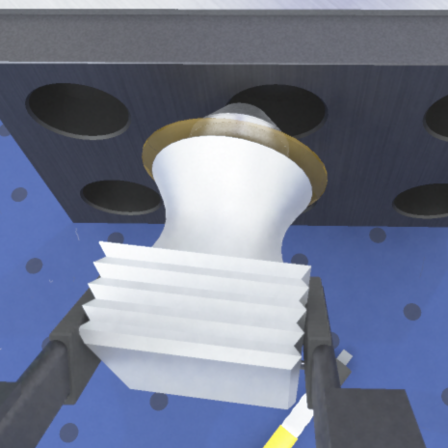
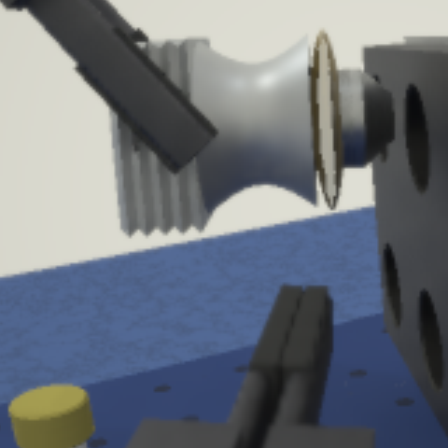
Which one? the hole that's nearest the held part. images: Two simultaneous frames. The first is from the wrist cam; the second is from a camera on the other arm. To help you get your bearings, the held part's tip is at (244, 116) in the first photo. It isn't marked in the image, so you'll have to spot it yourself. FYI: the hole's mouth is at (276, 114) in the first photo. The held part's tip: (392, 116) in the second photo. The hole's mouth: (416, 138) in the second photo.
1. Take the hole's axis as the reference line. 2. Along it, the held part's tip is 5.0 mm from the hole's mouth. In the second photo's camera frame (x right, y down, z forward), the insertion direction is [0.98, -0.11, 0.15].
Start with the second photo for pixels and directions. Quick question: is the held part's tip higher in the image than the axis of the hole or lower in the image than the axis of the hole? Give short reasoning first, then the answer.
Tip at (392, 116), hole at (416, 138)
Gap along the axis ≈ 5.0 mm
Pushed straight in, it lands at (408, 114)
Its miss has a component of 24.7 px toward the top of the picture
Scale that way ≈ 3.17 px/mm
Offset = 24.7 / 3.17 = 7.8 mm
Answer: higher
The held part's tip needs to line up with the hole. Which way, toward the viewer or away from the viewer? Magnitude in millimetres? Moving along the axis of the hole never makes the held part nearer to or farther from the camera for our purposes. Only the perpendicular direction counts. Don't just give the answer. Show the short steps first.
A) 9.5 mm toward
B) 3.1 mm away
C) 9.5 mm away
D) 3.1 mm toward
The second photo: tip at (392, 116), hole at (416, 138)
The first photo: tip at (244, 116), hole at (276, 114)
Let g be the gap along the axis, d the offset away from the second photo's camera, and s the offset downward in the second photo
s ≈ -7.8 mm
In the second photo it looks 6.8 mm out along the axis: 0.98 g + 0.2 d = 6.8
In the first photo it looks -10.4 mm across the axis (right is positive): -0.99 d + 0.13 s = -10.4
Solving: g = 5.0 mm, d = 9.5 mm
Answer: A
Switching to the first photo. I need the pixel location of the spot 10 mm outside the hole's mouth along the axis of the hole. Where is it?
(275, 140)
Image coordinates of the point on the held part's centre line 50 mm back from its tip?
(219, 259)
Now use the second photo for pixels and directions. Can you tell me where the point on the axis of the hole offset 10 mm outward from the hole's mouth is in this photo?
(384, 141)
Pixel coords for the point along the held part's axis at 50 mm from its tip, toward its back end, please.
(236, 125)
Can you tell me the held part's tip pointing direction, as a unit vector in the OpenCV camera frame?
[1.00, -0.06, 0.05]
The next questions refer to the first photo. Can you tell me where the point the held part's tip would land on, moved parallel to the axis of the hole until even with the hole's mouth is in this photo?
(244, 103)
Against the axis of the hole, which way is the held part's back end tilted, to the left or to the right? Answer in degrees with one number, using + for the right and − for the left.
-6
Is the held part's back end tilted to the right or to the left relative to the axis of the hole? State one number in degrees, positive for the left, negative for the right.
6
